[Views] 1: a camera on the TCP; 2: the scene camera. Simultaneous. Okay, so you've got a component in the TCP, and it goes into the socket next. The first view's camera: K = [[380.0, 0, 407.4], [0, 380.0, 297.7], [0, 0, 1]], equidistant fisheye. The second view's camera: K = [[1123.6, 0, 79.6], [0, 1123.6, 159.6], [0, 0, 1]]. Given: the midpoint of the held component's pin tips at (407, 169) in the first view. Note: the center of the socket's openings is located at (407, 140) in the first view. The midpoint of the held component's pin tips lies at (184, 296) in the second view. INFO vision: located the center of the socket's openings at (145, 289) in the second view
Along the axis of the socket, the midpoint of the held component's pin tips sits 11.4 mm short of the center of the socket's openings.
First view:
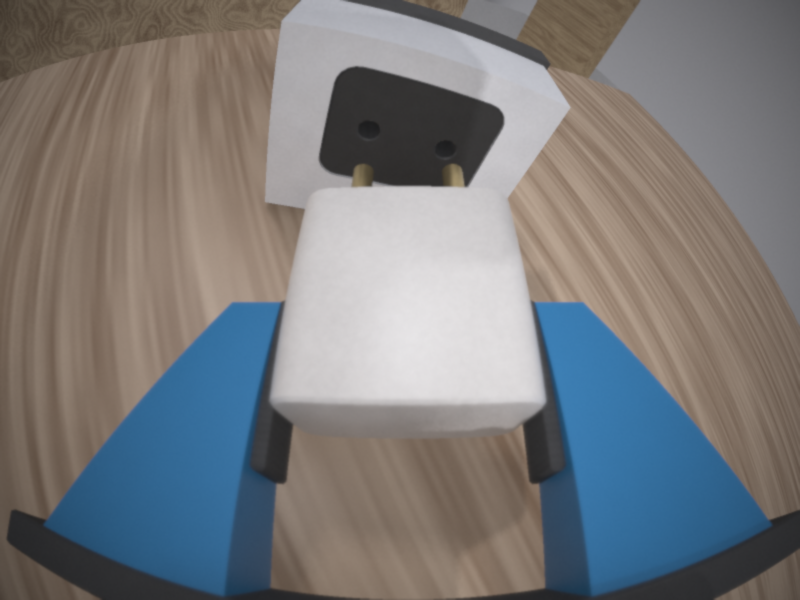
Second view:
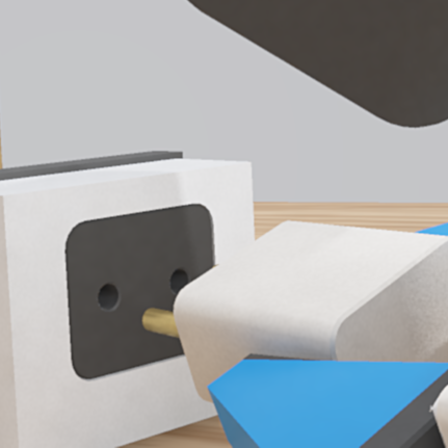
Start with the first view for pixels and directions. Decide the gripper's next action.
Twist the component 18° clockwise, as seen from its rear end. Then guide it straight in.
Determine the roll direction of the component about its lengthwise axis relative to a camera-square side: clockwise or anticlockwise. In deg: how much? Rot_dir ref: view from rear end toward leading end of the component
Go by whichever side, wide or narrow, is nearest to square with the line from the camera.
0°
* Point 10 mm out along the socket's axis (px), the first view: (407, 165)
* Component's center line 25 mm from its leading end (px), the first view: (407, 262)
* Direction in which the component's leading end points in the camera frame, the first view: [0.00, -0.85, 0.52]
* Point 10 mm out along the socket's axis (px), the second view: (179, 295)
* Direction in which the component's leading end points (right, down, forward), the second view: [-0.61, -0.03, 0.80]
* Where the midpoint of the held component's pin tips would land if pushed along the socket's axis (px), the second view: (145, 289)
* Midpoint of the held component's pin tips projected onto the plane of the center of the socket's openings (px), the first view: (407, 140)
